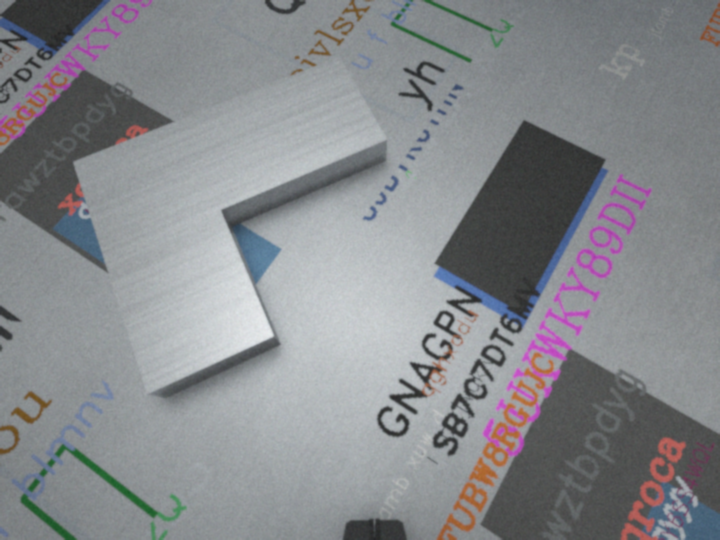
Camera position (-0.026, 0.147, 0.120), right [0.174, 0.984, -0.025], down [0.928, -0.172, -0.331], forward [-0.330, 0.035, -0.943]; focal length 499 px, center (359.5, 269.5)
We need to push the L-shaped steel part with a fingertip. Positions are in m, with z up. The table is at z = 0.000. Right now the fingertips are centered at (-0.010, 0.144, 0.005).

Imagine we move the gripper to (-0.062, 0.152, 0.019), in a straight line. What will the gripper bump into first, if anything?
Nothing

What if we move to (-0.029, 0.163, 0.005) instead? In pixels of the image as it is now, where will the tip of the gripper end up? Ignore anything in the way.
(441, 418)
